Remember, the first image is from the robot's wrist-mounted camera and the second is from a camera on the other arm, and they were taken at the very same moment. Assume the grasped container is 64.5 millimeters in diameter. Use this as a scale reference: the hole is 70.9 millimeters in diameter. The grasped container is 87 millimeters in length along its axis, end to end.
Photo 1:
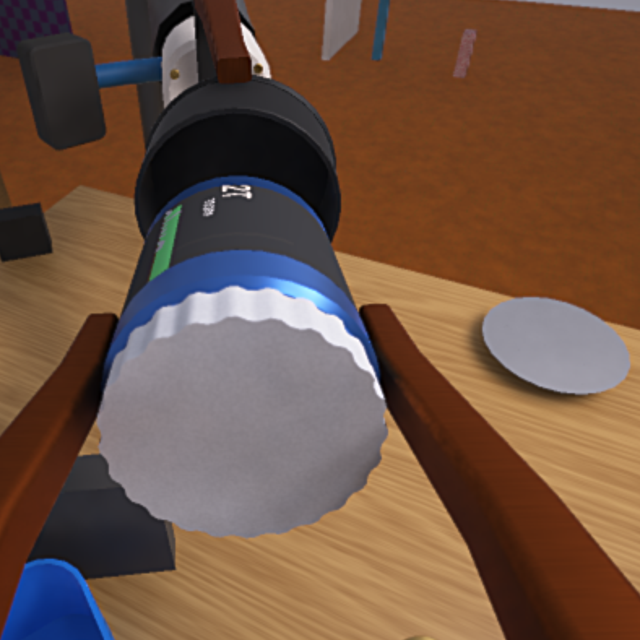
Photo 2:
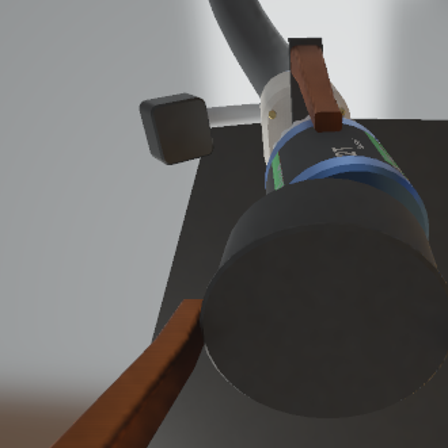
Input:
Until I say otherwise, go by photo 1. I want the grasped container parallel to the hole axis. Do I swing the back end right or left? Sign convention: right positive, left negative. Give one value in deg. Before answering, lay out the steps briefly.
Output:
Leading end at (236, 267)
50 mm back along its center line: (239, 347)
If it were straight, that would be at (230, 367)
The difference has a component of 7.3 px right
At about 3.7 px/mm, that's 7.3 / 3.7 = 2.0 mm
Its back end leans asin(2.0 / 50) = 2° that way, so its leading end points left
Final answer: -2

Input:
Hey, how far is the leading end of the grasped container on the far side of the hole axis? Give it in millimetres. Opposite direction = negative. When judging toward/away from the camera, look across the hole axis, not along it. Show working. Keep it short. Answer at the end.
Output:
Photo 1: leading end at (236, 267), hole at (236, 212)
Photo 2: leading end at (351, 245), hole at (327, 276)
Let g be the gap along the axis, d the offset away from photo 1's camera, and s the offset to the right in photo 1
s ≈ 1.2 mm
In photo 1 it looks 18.5 mm out along the axis: 0.46 g + 0.89 d - 0.01 s = 18.5
In photo 2 it looks 12.2 mm out along the axis: 0.56 g + 0.08 d - 0.82 s = 12.2
Solving: g = 22.2 mm, d = 9.3 mm
Final answer: 9.3

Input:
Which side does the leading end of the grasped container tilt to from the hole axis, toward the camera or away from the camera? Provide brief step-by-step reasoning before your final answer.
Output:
If it were straight, the grasped container would be seen about 33° from end-on
It's seen about 25° from end-on
Its back end leans 33 - 25 = 8° toward the camera, so its leading end points away from the camera
Final answer: away
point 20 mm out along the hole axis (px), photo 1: (235, 240)
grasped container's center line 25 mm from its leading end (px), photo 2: (341, 219)
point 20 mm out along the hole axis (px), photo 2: (327, 247)
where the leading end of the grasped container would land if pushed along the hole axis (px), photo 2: (354, 277)
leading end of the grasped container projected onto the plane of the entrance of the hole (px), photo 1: (238, 235)

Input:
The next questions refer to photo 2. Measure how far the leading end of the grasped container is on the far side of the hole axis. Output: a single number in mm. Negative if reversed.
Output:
0.8

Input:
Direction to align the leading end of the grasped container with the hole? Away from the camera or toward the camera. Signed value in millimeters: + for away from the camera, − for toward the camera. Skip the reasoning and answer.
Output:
-0.8

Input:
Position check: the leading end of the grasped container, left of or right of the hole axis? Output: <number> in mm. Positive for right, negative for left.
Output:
9.4
